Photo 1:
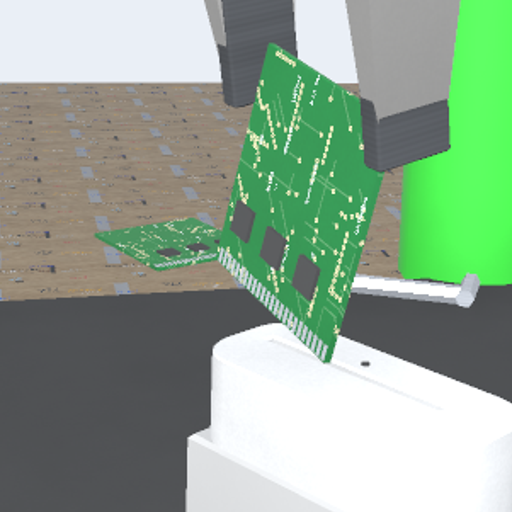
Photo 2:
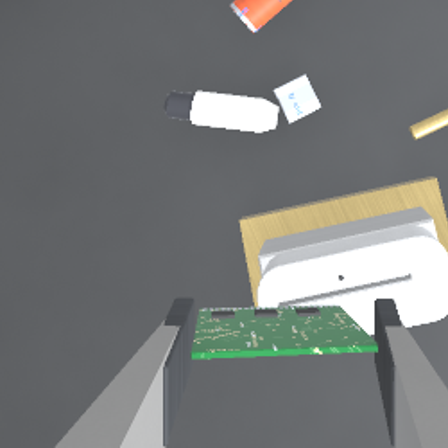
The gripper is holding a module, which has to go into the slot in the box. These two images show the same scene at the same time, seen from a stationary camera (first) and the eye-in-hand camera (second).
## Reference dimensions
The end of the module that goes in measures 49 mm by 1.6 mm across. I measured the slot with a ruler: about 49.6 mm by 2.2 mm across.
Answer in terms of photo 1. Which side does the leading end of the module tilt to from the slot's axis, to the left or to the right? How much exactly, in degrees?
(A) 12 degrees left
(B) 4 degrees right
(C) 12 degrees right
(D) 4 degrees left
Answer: A
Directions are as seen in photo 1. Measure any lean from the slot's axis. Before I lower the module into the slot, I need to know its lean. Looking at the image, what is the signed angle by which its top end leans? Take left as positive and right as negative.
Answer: -12°
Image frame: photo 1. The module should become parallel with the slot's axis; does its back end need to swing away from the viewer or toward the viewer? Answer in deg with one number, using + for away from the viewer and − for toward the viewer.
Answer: 5
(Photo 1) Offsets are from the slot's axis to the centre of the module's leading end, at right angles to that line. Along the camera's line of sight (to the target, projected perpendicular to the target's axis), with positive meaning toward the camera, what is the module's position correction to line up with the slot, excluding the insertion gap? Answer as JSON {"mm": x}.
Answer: {"mm": 19.1}
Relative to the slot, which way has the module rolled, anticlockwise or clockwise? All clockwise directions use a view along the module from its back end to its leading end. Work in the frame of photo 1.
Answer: Clockwise
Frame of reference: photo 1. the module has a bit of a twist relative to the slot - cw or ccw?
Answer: cw
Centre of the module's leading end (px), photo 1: [269, 308]
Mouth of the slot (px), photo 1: [351, 370]
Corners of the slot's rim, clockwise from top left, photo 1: [266, 338], [273, 336], [446, 406], [439, 409]
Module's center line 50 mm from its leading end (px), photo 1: [324, 99]
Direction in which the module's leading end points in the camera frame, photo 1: [-0.27, 0.92, 0.28]
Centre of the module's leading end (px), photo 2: [270, 308]
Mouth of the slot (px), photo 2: [343, 290]
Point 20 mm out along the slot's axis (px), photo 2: [345, 310]
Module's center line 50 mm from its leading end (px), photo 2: [285, 347]
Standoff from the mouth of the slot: 6.1 mm
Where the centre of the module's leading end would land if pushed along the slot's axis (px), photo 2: [271, 303]
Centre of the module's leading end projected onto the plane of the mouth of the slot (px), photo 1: [268, 334]
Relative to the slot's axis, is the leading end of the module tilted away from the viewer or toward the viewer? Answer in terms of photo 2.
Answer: Away
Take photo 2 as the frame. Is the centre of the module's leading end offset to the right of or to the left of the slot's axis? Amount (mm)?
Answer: Left, 25.4 mm
